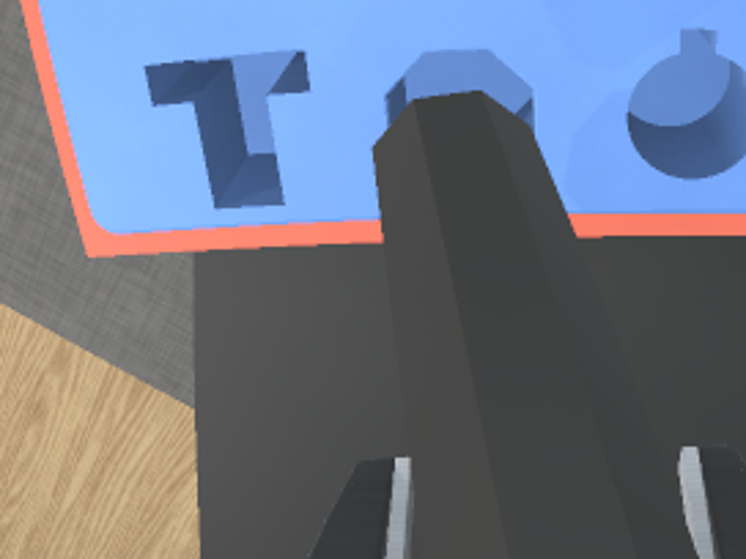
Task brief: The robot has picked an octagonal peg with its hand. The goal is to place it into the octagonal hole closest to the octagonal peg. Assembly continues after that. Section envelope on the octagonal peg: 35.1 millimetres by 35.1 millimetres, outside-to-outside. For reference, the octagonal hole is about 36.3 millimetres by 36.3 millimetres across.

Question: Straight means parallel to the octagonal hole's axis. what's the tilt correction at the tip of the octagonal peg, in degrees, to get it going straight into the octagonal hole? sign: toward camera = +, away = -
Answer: -5.2°
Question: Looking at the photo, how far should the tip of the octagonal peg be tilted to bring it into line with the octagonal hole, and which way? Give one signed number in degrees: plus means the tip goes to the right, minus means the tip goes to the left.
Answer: 11.0°
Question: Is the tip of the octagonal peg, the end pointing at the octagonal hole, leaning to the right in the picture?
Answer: No
